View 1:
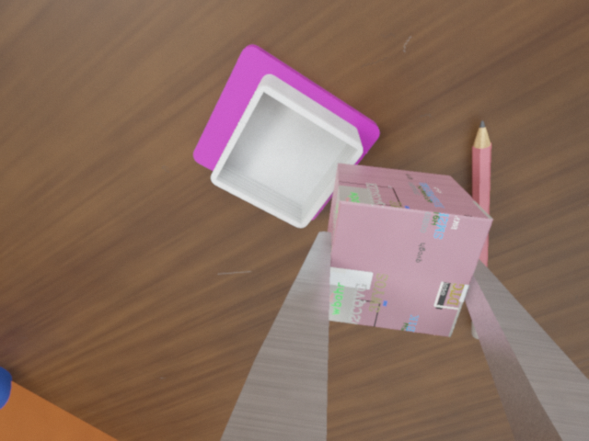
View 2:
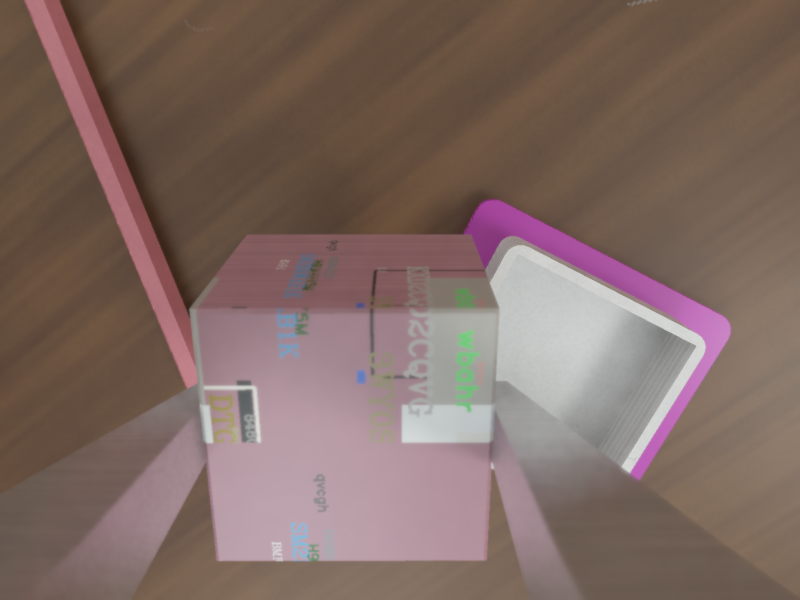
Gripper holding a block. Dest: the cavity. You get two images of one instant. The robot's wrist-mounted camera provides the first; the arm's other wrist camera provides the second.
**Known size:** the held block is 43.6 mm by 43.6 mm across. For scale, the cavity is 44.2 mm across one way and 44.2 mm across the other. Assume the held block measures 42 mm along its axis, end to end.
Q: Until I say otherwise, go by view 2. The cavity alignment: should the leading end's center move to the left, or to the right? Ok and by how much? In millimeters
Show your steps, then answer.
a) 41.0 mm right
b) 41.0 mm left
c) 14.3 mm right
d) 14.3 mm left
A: Leading end at (361, 336), cavity at (557, 385)
Gap along the axis ≈ 13.8 mm
Pushed straight in, it lands at (368, 321)
Its miss has a component of 183.4 px to the left
Scale that way ≈ 4.47 px/mm
Offset = 183.4 / 4.47 = 41.0 mm
So: a
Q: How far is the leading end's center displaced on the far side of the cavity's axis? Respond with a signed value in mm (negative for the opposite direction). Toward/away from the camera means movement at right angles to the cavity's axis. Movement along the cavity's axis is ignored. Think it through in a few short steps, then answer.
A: View 2: leading end at (361, 336), cavity at (557, 385)
View 1: leading end at (382, 219), cavity at (284, 165)
Let g be the gap along the axis, d the offset away from view 2's camera, and s the offset to the right in view 2
s ≈ -41.1 mm
In view 2 it looks -25.3 mm out along the axis: 0.33 g + 0.87 d + 0.35 s = -25.3
In view 1 it looks 16.1 mm out along the axis: 0.43 g - 0.89 d + 0.14 s = 16.1
Solving: g = 13.9 mm, d = -17.8 mm
So: -17.8
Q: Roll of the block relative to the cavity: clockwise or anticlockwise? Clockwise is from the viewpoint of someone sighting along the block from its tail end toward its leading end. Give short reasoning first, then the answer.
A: Across its leading end, its midline runs from (258, 336) to (464, 336)
Matched to the cavity, that would run from (266, 293) to (452, 378)
So it's rolled about 27° anticlockwise
So: anticlockwise
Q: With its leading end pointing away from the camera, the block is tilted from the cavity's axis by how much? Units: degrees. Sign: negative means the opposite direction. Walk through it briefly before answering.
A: Leading end at (361, 336)
30 mm back along its center line: (352, 407)
If it were straight, that would be at (339, 380)
The difference has a component of 28.7 px further from the camera
At about 5.82 px/mm, that's 28.7 / 5.82 = 4.9 mm
Its tail end leans asin(4.9 / 30) = 9° that way, so its leading end points nearer to the camera
So: -9
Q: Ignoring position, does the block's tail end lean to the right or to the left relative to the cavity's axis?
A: right
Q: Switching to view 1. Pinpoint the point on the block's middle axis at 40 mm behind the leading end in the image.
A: (398, 271)
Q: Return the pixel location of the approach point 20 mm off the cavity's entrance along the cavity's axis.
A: (281, 188)
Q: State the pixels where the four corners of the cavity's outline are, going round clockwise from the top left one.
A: (263, 91), (358, 149), (301, 224), (215, 179)
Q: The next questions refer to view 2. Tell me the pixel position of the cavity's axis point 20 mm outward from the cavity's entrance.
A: (572, 417)
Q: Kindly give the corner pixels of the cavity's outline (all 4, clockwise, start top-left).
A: (518, 253), (696, 345), (594, 509), (425, 423)
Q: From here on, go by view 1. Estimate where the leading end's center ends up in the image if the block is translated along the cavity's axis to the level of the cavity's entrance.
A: (377, 202)
